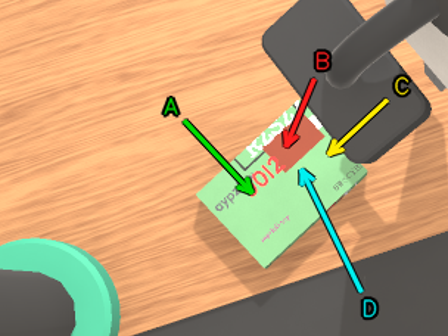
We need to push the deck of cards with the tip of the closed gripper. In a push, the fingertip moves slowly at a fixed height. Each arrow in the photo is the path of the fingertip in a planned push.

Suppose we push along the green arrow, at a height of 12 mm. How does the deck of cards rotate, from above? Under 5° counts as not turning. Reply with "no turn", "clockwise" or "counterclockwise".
counterclockwise
